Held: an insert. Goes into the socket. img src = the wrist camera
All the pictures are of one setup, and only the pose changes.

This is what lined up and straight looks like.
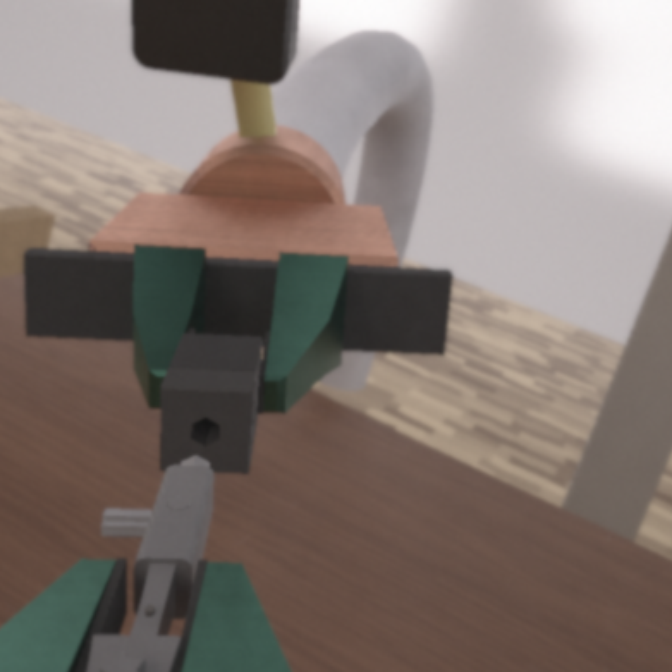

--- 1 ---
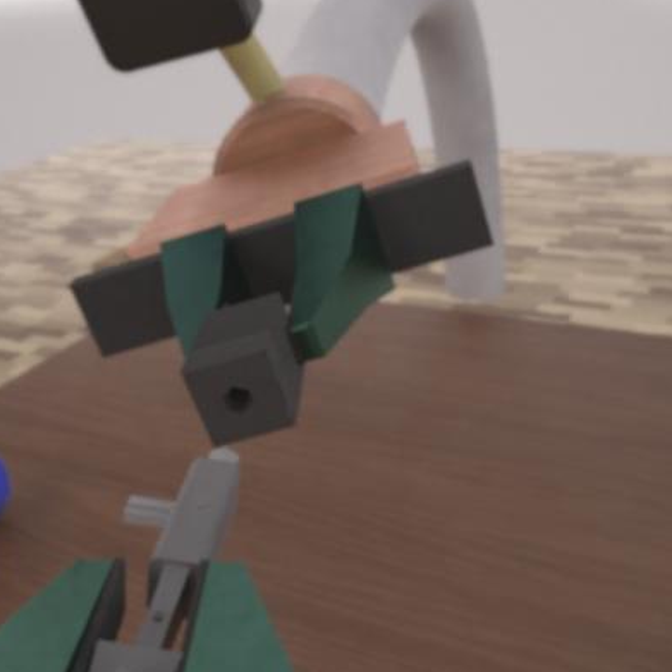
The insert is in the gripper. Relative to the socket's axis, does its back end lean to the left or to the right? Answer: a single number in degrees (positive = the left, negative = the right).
3
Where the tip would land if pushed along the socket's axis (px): (238, 410)
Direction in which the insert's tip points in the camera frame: [0.05, -0.30, 0.95]

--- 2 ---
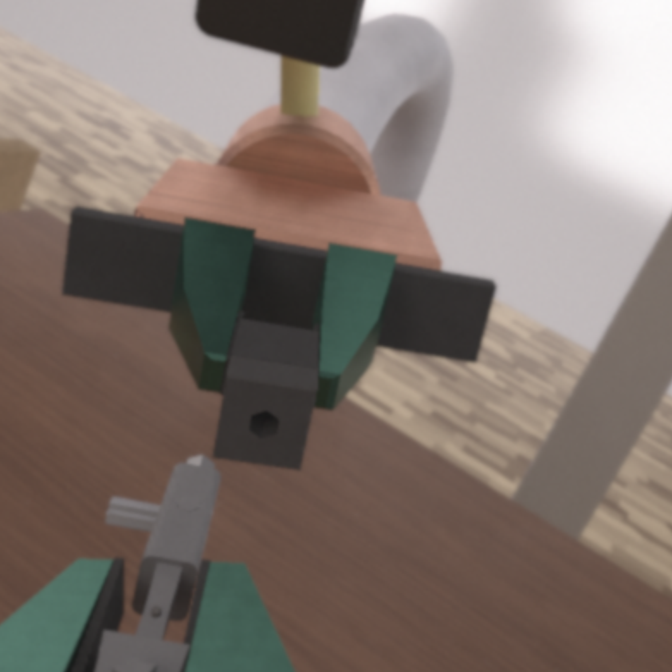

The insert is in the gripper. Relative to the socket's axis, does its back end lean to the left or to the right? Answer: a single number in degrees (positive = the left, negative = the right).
1
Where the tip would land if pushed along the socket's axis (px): (209, 432)
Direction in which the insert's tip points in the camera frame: [-0.04, -0.25, 0.97]

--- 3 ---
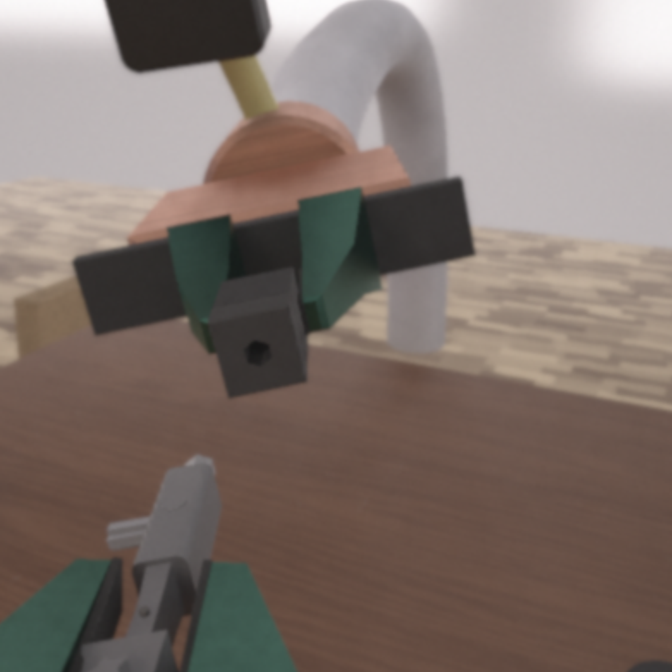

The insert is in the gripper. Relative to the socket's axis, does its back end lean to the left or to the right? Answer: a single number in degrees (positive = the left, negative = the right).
1
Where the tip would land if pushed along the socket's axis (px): (220, 390)
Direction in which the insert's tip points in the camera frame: [-0.04, -0.25, 0.97]

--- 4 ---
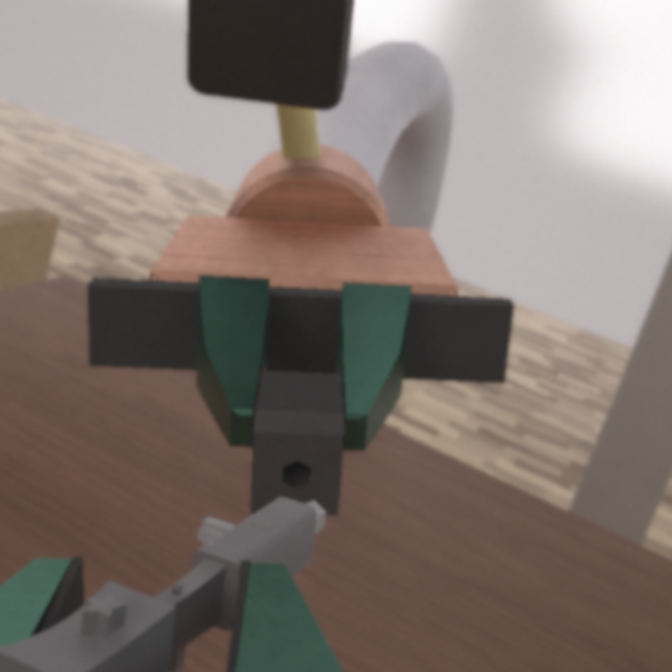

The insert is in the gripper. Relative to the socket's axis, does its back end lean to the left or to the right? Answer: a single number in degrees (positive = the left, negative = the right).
28
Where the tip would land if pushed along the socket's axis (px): (313, 470)
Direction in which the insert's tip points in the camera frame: [0.40, 0.00, 0.91]
